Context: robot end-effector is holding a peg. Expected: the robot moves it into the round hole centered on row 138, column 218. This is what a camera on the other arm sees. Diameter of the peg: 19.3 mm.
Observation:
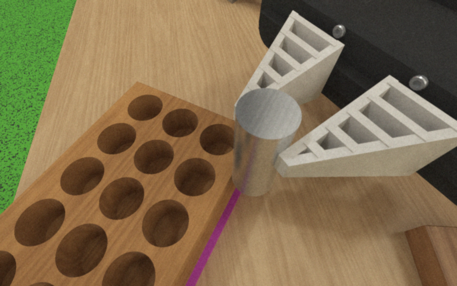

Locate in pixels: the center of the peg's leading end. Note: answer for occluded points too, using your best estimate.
(252,176)
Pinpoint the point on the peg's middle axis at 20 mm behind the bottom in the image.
(258,154)
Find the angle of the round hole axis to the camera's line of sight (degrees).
33°
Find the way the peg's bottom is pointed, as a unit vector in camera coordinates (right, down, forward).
[-0.01, 0.53, 0.84]
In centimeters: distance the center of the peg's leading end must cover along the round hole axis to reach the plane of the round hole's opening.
0.40 cm
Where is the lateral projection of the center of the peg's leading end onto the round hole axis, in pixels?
(218,134)
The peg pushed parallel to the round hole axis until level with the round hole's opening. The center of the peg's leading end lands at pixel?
(252,179)
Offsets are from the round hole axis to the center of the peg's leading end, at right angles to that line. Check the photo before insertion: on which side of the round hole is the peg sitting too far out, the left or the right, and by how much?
The right, 18.0 mm
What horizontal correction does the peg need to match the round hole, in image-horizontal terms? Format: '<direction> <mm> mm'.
left 18.0 mm
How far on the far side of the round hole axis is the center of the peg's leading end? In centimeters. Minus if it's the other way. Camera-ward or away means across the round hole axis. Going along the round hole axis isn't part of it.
-2.17
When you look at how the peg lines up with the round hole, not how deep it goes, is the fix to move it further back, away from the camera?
Yes
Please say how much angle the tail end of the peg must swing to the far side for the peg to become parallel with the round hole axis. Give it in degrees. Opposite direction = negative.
0
